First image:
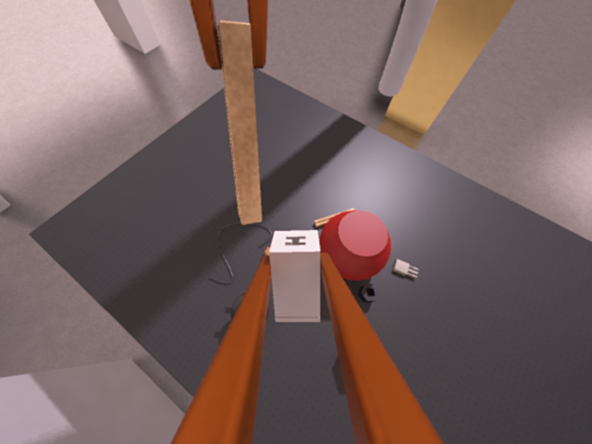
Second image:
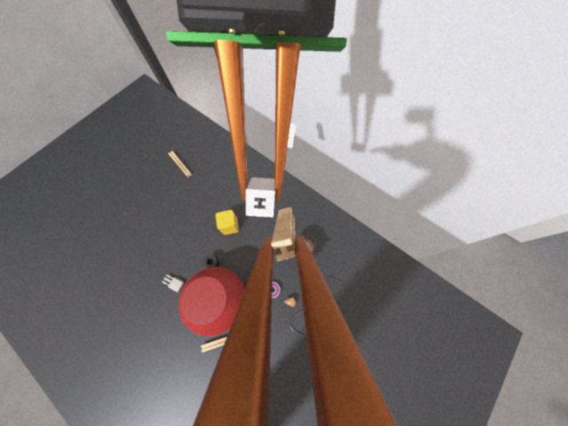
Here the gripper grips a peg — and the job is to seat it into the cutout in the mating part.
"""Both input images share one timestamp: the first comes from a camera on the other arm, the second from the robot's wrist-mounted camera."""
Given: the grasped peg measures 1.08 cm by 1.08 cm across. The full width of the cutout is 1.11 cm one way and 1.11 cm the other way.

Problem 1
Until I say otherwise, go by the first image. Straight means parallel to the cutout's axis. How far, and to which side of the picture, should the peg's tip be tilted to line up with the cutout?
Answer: 2.4° to the right
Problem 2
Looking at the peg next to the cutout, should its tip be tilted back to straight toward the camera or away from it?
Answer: Its tip should be tilted back toward the camera.
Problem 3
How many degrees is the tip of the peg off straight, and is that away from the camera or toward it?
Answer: 9.4°, away from the camera
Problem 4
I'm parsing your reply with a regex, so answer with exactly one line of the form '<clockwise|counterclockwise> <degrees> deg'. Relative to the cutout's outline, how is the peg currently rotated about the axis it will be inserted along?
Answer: counterclockwise 20.9 deg
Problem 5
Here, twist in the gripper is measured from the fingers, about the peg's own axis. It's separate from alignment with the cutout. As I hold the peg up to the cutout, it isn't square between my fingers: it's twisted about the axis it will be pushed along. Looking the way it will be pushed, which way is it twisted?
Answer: Counterclockwise
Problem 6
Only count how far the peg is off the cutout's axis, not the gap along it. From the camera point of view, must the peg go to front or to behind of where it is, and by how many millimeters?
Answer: To front, 7.8 mm
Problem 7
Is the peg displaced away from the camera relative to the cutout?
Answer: Yes
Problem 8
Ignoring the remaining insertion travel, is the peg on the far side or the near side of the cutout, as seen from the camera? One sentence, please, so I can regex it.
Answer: It is on the far side.
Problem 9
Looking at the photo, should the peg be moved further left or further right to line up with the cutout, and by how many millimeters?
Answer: Further right, 23.6 mm
